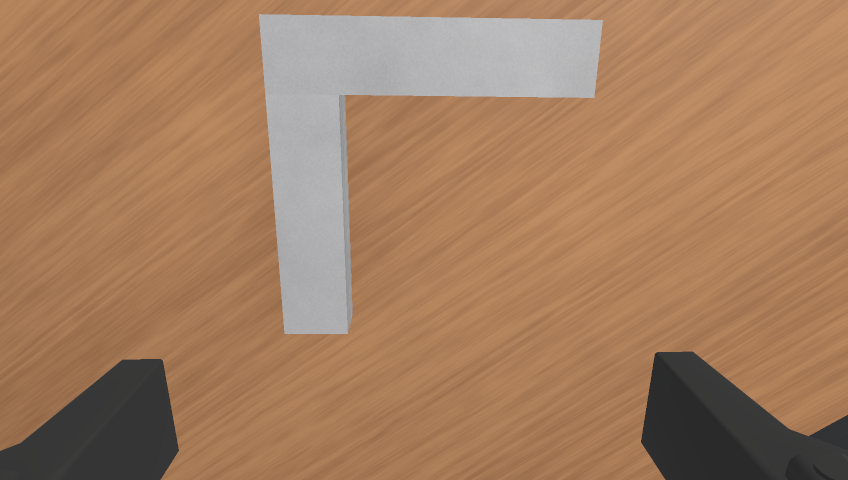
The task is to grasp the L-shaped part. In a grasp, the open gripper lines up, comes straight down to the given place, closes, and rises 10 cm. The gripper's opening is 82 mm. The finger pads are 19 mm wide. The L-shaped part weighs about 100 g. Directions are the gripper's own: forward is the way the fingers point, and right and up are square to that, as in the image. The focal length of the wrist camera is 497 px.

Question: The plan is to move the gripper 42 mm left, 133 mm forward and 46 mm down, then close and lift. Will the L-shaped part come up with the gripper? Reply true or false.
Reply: true

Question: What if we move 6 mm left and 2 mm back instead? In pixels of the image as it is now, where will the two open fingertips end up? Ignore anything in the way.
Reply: [129, 416] and [620, 408]
